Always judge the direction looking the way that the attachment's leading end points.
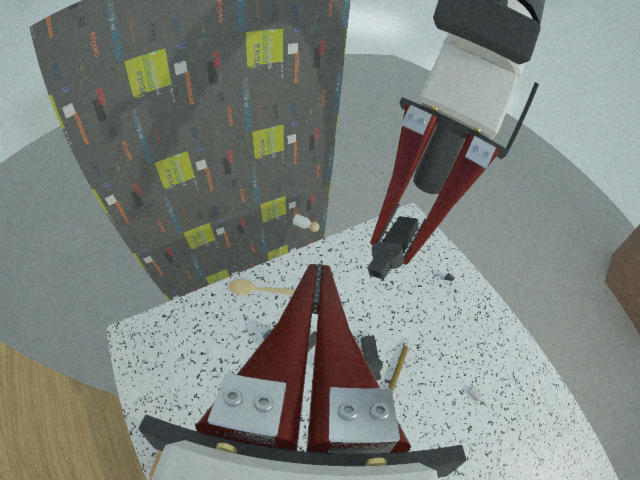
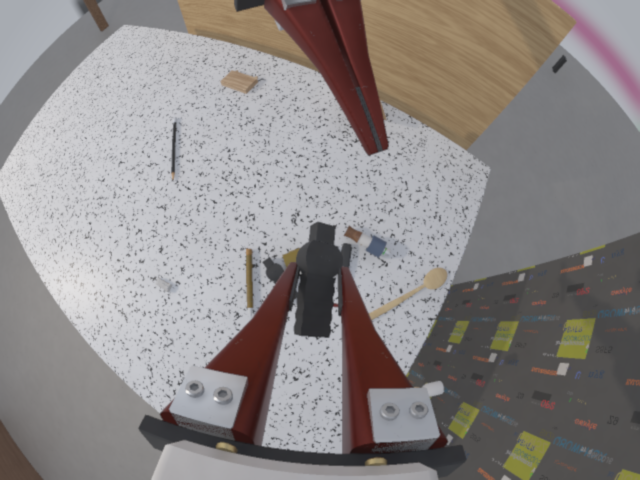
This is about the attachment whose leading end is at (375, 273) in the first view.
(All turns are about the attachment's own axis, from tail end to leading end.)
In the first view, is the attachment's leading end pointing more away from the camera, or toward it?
toward

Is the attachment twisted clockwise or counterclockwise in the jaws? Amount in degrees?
clockwise, 28°
